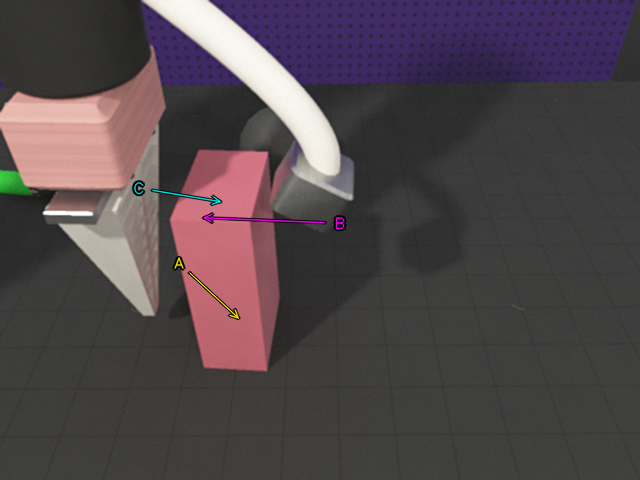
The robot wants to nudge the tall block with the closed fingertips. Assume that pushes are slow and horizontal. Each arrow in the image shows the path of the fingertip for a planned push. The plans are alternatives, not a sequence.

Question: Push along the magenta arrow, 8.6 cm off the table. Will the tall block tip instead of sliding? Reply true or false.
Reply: true

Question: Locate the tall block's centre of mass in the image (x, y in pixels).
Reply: (234, 265)

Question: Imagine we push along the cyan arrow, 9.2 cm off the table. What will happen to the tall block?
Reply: It starts to tip over.
